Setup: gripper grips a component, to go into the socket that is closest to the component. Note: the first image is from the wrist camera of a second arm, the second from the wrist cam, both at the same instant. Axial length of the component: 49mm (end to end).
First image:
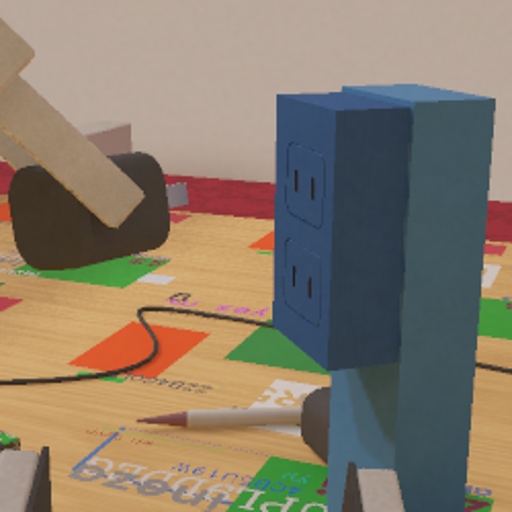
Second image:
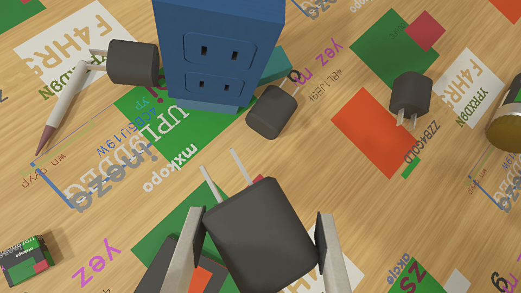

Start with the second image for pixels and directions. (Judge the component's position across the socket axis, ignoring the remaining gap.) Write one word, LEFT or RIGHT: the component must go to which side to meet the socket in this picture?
LEFT

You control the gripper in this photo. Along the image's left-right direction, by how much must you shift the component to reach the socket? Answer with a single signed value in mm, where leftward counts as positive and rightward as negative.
+2.7 mm

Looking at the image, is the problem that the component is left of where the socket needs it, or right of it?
It's right of it.

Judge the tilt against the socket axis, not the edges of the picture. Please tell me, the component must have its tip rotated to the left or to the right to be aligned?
To the right.

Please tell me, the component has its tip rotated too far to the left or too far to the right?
Too far to the left.

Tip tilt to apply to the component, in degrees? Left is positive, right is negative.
-33°
